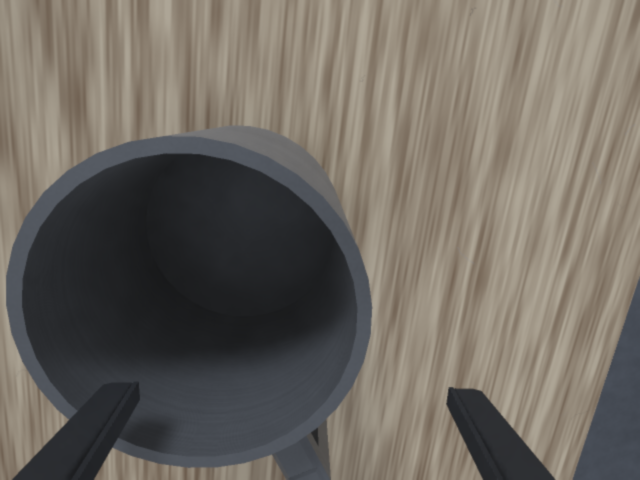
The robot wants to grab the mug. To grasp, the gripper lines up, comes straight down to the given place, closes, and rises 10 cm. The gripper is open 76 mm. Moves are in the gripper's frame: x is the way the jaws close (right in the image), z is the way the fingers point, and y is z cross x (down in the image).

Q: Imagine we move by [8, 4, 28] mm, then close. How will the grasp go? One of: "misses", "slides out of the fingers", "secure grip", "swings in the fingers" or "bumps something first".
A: swings in the fingers

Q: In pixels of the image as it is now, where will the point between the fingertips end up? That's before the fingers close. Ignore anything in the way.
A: [323, 348]
